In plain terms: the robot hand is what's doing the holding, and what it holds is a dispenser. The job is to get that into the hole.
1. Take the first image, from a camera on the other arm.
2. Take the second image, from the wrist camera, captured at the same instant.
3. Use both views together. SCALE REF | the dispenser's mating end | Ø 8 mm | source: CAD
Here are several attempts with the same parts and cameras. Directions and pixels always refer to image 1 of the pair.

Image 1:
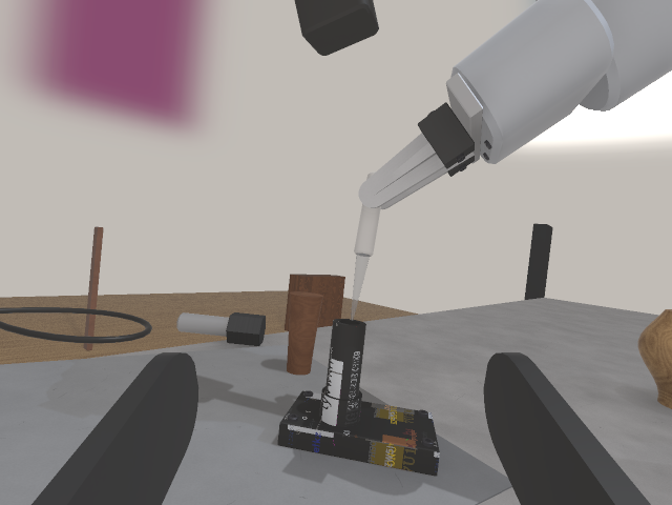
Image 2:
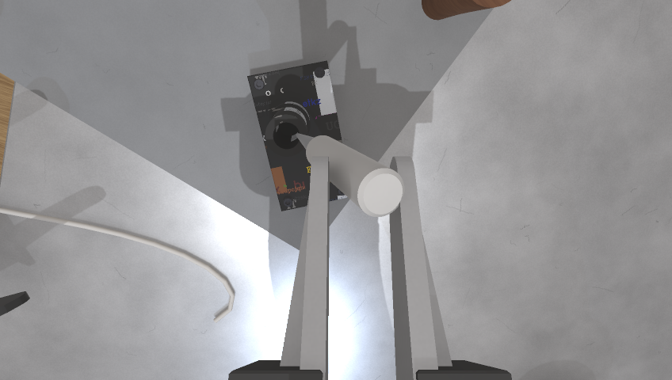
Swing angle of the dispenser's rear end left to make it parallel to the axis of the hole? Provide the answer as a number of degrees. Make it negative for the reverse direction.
4
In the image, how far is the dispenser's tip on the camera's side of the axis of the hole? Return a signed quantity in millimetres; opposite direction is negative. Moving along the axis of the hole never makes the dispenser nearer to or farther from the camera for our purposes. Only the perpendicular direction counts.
-4.8
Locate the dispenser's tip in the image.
(351, 320)
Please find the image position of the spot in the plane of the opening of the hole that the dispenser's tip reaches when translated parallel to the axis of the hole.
(351, 320)

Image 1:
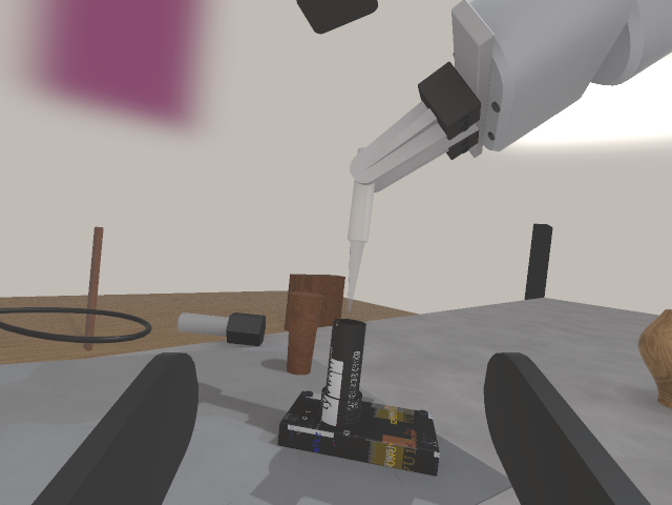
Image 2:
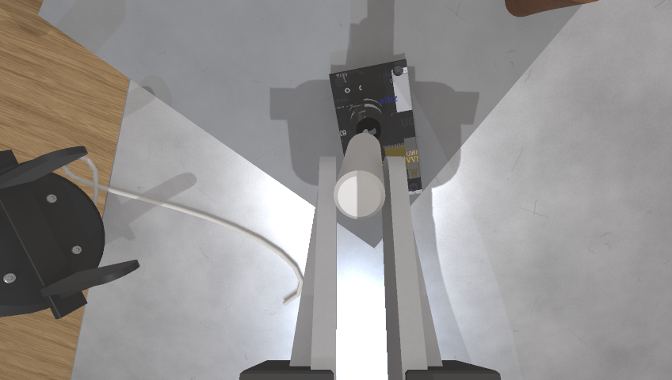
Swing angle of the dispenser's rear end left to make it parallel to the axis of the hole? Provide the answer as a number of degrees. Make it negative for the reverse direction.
1
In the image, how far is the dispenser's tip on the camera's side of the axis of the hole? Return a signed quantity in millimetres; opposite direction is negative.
1.2
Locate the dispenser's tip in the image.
(349, 311)
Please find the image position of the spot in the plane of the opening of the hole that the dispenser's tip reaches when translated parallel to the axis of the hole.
(347, 322)

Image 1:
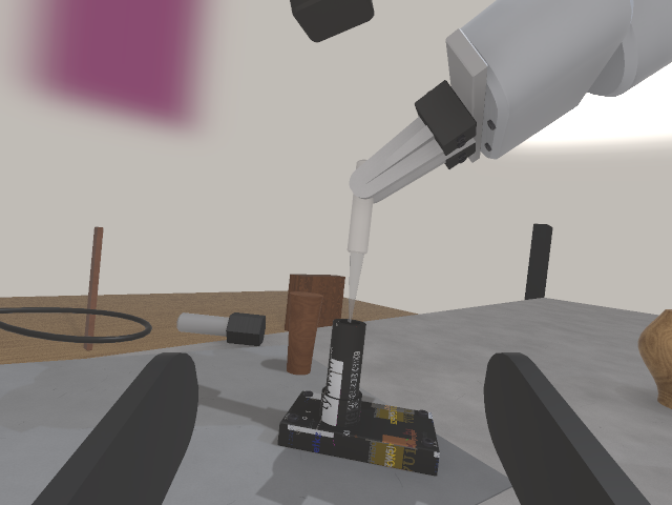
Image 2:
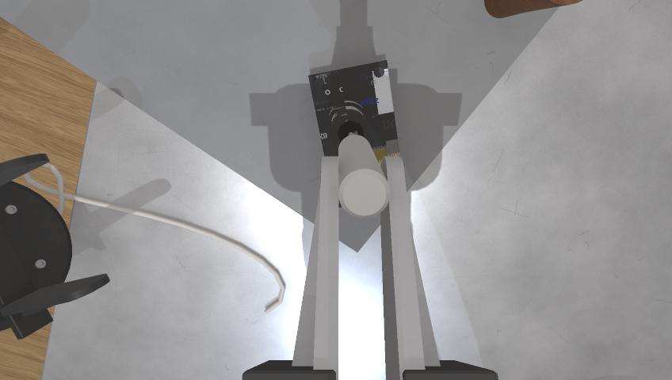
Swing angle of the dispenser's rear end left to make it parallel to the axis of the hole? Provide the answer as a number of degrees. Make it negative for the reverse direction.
0
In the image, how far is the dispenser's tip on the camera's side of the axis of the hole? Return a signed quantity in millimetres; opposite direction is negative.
0.0
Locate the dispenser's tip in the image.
(349, 321)
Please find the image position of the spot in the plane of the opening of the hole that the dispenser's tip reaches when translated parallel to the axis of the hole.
(349, 322)

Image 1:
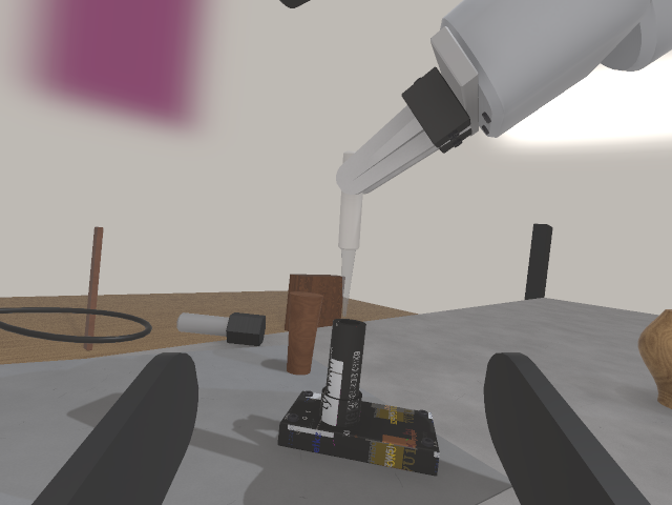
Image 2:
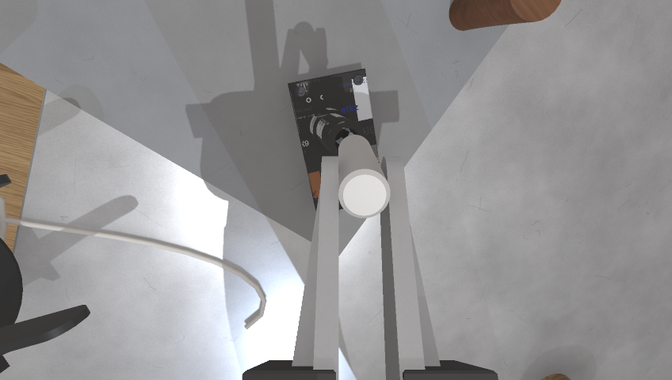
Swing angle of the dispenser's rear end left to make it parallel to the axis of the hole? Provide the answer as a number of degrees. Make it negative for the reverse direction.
-2
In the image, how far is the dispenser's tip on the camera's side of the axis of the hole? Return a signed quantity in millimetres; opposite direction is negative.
-1.9
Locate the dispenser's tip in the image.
(344, 316)
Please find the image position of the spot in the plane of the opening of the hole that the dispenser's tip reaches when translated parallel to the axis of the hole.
(344, 320)

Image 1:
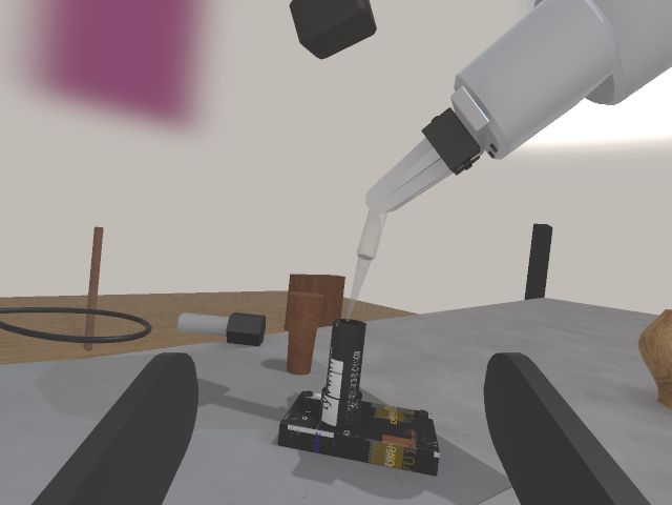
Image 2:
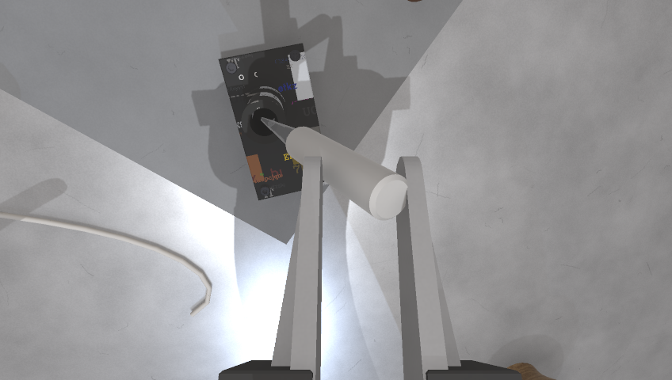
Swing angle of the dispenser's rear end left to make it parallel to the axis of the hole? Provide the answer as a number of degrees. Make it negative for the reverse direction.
10
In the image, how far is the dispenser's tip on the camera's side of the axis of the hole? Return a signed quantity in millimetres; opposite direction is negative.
0.1
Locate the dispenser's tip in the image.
(347, 321)
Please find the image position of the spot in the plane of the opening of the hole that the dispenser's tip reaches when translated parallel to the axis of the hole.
(346, 321)

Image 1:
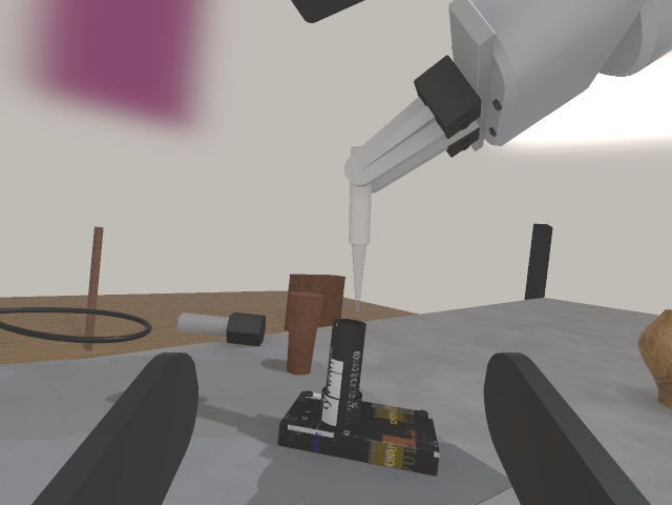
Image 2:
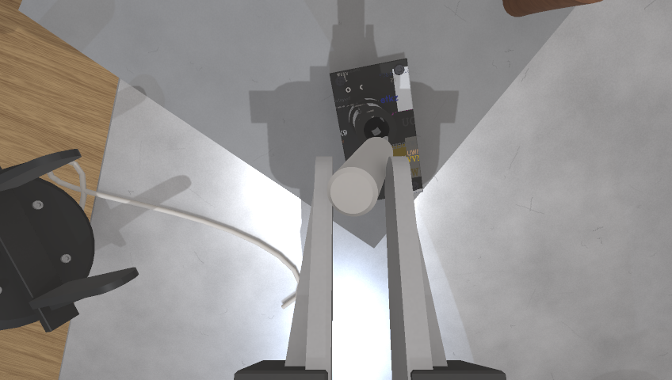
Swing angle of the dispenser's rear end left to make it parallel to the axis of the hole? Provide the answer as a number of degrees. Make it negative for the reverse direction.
-5
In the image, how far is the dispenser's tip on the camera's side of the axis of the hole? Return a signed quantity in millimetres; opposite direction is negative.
-3.0
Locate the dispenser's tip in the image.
(357, 311)
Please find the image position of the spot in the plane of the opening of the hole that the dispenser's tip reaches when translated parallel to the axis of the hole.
(356, 321)
